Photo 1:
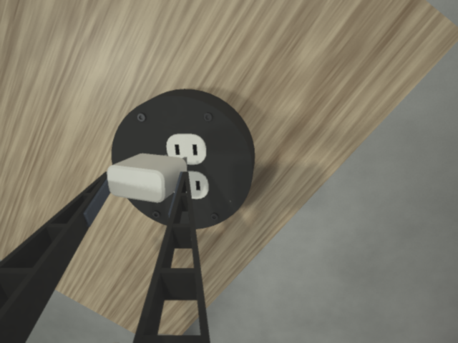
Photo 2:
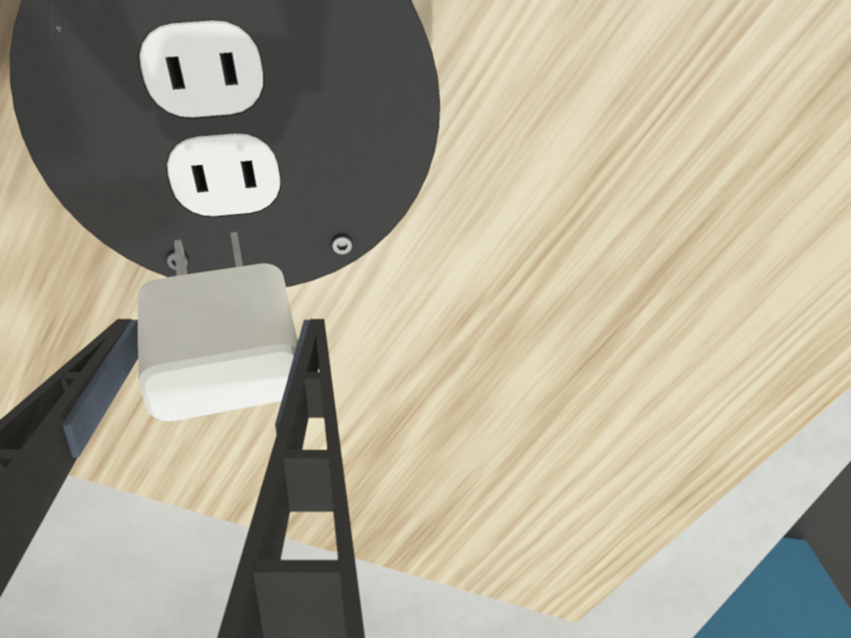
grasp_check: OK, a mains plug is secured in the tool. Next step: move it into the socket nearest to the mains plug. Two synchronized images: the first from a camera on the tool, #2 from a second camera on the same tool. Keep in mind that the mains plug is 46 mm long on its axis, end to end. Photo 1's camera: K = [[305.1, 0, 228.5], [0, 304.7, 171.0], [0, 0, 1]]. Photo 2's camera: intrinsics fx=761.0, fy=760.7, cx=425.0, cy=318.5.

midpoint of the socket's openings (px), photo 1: (186, 149)
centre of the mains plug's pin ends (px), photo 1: (176, 160)
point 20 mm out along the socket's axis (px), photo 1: (178, 160)
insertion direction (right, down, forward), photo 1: [0.13, -0.40, 0.91]
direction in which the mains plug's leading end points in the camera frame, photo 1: [0.27, -0.28, 0.92]
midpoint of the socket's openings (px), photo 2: (224, 176)
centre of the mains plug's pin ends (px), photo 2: (208, 246)
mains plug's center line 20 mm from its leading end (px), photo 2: (214, 301)
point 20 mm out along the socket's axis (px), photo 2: (217, 212)
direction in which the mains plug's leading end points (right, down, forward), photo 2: [-0.27, -0.66, 0.70]
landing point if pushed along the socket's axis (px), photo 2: (219, 189)
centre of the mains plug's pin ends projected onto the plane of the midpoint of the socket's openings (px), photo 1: (188, 144)

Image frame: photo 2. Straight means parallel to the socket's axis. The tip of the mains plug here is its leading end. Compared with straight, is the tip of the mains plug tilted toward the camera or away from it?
The tip is tilted 4° toward the camera.

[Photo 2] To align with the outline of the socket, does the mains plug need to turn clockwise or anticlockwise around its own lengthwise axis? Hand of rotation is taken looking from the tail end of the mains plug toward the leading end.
anticlockwise

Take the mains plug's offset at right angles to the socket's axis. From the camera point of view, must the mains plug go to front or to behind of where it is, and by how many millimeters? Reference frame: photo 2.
To front, 4 mm

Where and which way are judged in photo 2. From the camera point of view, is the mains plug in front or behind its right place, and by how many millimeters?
Behind, 4 mm

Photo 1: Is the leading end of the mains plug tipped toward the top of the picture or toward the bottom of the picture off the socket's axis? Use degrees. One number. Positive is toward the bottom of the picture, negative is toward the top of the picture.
7

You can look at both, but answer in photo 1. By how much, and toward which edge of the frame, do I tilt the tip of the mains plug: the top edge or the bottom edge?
7° toward the top edge
